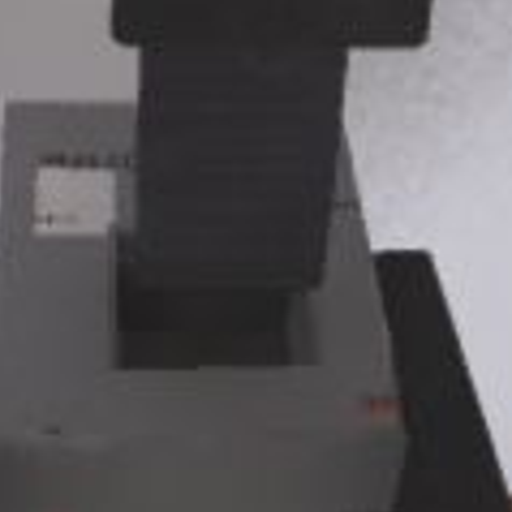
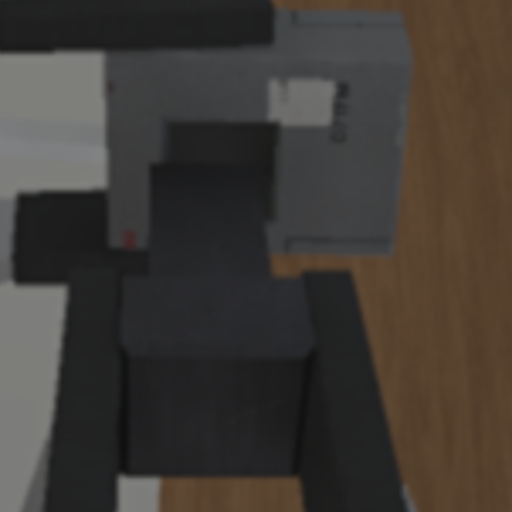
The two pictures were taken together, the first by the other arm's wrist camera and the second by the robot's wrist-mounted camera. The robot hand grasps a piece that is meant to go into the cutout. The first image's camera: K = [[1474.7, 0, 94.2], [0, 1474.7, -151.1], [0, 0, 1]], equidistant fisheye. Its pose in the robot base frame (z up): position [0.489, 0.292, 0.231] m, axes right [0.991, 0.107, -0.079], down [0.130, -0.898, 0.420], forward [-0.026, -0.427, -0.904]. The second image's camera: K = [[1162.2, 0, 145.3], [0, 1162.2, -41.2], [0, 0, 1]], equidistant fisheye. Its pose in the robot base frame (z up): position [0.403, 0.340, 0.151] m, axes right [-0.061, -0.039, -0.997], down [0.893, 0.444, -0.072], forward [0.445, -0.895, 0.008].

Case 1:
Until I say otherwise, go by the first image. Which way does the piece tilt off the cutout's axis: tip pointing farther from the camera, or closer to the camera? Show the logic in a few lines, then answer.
Tip at (224, 238)
10 mm back along its center line: (231, 132)
If it were straight, that would be at (231, 139)
The difference has a component of 7.8 px farther from the camera
At about 8.7 px/mm, that's 7.8 / 8.7 = 0.9 mm
Its back end leans asin(0.9 / 10) = 5° that way, so its tip points closer to the camera
Final answer: Closer
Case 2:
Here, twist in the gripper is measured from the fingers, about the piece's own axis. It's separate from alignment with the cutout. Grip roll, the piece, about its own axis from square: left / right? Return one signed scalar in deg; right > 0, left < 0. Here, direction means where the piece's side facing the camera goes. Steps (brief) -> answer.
Across its tip, its midline runs from (144, 237) to (303, 238)
Square in the fingers, that would run from (144, 237) to (303, 238)
So it's rolled about 0°
Final answer: 0
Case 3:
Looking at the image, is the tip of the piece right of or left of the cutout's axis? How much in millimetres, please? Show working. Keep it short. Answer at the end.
Tip at (224, 238), cutout at (213, 291)
Gap along the axis ≈ 7.8 mm
Pushed straight in, it lands at (218, 307)
Its miss has a component of 6.3 px right
Scale that way ≈ 12.37 px/mm
Offset = 6.3 / 12.37 = 0.5 mm
Final answer: Right, 0.5 mm
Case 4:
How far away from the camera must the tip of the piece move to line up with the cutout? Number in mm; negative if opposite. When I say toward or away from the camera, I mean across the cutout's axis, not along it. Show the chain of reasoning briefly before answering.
The first image: tip at (224, 238), cutout at (213, 291)
The second image: tip at (201, 204), cutout at (217, 173)
Let g be the gap along the axis, d the offset away from the first image's camera, and s the offset to the right in the first image
s ≈ 0.5 mm
In the first image it looks 4.2 mm out along the axis: 0.7 g + 0.72 d = 4.2
In the second image it looks -1.8 mm across the axis (right is positive): 1.0 d - 0.06 s = -1.8
Solving: g = 7.8 mm, d = -1.8 mm
Final answer: +1.8
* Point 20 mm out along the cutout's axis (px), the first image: (227, 100)
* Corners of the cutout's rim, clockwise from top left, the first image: (115, 226), (299, 223), (320, 360), (118, 364)
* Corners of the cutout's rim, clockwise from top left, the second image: (160, 121), (276, 124), (272, 222), (161, 218)
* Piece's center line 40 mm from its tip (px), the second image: (213, 407)
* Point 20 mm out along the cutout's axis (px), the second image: (210, 255)
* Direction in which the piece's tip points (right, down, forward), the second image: [0.01, -0.35, 0.94]
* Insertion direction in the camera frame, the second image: [0.10, -0.34, 0.93]
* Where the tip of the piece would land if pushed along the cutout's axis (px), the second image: (204, 174)
